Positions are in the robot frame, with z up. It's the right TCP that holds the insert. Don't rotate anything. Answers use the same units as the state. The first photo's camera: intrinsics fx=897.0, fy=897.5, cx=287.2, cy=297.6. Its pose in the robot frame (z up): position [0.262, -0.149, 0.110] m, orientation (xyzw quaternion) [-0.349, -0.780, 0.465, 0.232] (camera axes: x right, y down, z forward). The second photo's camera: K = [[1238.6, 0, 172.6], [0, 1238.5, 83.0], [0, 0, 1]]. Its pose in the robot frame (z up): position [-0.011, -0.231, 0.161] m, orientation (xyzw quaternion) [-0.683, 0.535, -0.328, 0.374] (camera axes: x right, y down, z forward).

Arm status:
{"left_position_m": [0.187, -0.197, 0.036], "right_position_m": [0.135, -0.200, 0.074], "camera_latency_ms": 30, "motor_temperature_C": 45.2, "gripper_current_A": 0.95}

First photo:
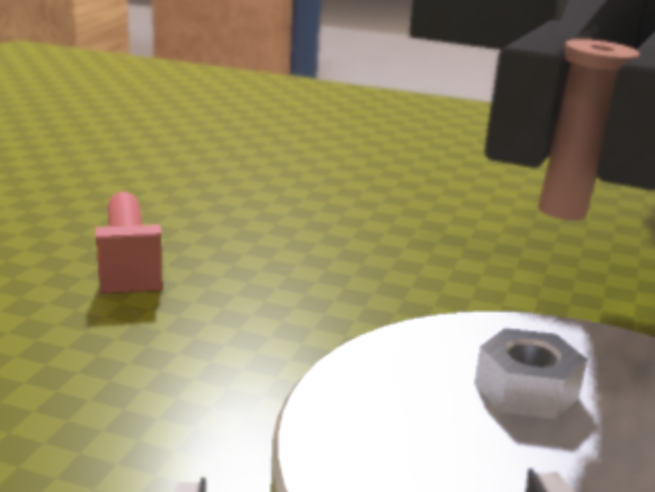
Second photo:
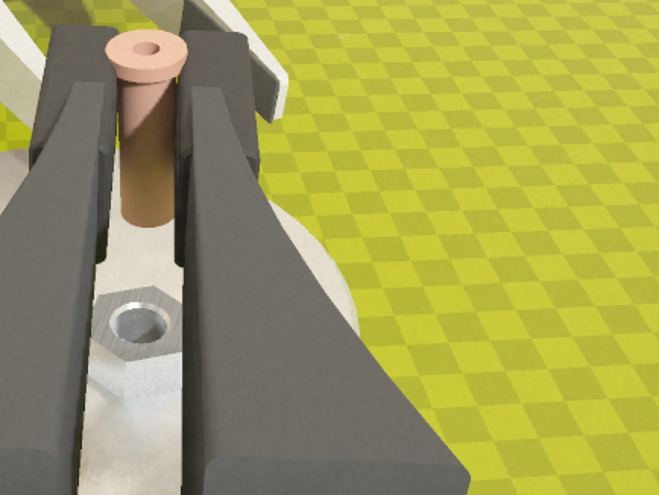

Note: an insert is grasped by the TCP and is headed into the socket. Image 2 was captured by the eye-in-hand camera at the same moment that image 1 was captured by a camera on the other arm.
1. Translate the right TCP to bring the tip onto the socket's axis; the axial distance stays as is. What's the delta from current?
[0.004, 0.001, 0.000]
